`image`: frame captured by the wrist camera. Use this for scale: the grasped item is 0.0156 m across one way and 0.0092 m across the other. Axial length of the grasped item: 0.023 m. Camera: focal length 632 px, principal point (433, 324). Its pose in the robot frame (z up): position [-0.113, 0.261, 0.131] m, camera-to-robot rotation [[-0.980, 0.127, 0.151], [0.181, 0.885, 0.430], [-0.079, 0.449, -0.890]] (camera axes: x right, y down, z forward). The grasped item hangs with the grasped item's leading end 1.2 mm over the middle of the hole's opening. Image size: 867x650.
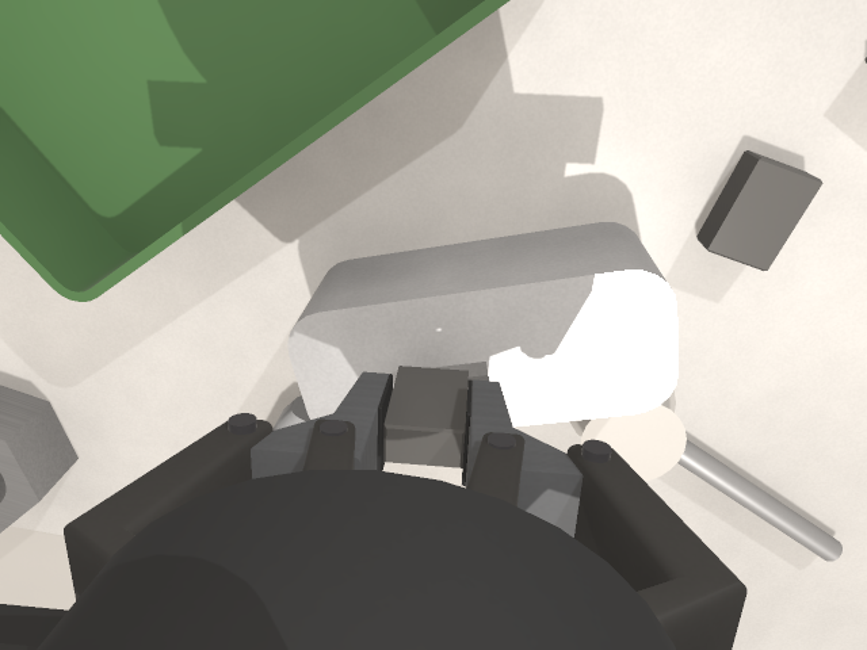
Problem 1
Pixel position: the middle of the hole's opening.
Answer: (451, 387)

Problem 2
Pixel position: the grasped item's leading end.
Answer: (433, 384)

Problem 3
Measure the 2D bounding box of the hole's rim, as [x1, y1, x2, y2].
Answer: [408, 361, 493, 411]

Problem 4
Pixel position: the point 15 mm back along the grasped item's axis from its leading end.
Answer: (427, 423)

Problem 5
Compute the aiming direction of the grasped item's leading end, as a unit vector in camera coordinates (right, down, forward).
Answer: [0.08, -0.45, 0.89]

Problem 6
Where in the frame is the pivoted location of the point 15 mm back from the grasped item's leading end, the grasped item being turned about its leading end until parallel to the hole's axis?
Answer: (427, 423)

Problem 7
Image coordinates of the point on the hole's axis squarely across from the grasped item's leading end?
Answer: (450, 390)

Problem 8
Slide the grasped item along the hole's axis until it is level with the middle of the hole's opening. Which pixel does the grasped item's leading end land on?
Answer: (433, 381)

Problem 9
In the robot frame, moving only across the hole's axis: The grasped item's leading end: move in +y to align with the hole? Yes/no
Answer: Yes

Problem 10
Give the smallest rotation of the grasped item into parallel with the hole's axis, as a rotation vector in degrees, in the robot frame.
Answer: [0, 0, 0]

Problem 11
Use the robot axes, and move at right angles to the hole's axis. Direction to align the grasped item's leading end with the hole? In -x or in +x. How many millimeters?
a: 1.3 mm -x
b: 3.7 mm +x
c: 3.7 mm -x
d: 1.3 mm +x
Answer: c

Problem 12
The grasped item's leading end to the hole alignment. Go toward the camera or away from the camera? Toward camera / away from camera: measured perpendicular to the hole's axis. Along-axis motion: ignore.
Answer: Away

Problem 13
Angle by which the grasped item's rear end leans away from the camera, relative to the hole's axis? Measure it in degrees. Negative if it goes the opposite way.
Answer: 0

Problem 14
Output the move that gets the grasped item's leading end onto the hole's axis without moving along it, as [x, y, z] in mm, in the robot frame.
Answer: [-3.7, 2.0, 0.0]

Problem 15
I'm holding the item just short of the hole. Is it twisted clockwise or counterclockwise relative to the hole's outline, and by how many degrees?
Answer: Clockwise, 13 degrees.

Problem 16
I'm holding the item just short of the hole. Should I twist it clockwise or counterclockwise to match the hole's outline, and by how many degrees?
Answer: Counterclockwise, 13 degrees.
